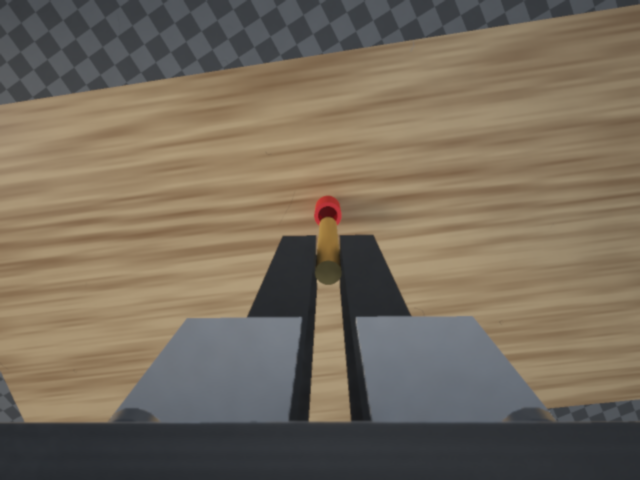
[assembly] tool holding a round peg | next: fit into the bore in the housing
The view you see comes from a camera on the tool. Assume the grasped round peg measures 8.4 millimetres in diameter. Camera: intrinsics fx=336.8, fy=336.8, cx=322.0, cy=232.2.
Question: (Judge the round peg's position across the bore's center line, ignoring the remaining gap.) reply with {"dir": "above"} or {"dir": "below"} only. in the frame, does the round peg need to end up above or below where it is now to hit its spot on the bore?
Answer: {"dir": "below"}
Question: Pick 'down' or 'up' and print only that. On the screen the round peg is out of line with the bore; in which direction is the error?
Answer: up
